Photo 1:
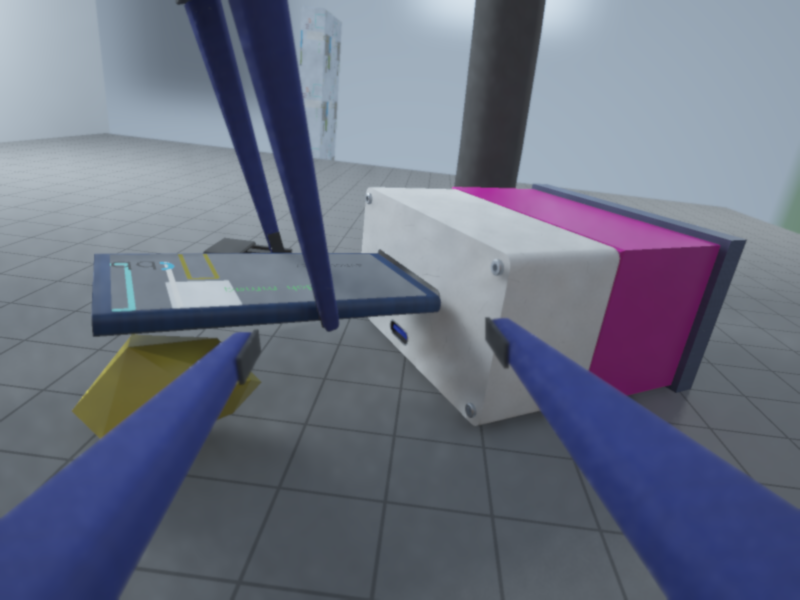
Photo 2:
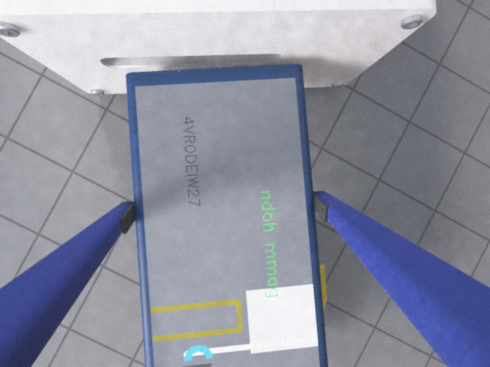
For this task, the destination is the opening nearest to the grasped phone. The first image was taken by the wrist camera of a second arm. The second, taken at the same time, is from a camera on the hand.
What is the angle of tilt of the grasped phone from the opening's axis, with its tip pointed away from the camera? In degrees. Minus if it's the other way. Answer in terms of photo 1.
+2

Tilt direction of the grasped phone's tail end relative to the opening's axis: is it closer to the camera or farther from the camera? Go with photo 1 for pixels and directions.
Closer

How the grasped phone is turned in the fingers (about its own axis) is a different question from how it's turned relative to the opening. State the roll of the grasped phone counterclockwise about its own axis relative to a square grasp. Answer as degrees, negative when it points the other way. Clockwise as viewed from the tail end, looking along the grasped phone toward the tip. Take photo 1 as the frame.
0

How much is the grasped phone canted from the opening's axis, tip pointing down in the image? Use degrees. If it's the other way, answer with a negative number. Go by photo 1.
+2

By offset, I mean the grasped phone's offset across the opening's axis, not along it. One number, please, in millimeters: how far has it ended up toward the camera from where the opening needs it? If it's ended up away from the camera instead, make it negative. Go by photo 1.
+8 mm

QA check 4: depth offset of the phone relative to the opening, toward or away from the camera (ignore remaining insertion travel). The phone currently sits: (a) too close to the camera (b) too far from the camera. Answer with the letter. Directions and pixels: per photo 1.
a
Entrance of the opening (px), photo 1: (405, 276)
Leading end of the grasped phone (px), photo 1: (404, 279)
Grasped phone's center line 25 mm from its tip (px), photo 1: (352, 281)
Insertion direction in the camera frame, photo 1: [0.88, -0.08, 0.46]
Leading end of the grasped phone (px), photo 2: (215, 71)
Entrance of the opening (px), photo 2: (193, 60)
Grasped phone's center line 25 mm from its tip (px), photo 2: (221, 142)
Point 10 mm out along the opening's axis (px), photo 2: (195, 89)
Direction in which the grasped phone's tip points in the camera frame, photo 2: [-0.08, -1.00, 0.03]
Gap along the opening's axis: 5 mm
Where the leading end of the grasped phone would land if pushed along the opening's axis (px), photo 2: (215, 58)
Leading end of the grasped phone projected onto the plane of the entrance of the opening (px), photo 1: (413, 279)
